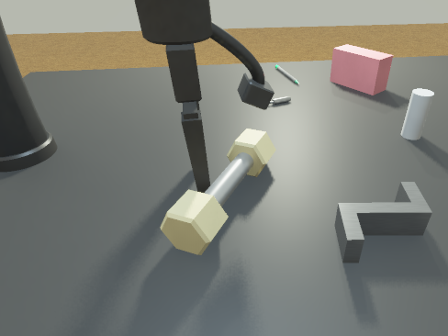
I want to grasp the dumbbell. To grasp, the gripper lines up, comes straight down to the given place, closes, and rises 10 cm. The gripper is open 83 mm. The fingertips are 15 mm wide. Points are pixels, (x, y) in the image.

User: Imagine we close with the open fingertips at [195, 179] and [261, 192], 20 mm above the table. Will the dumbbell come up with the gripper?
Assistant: Yes.
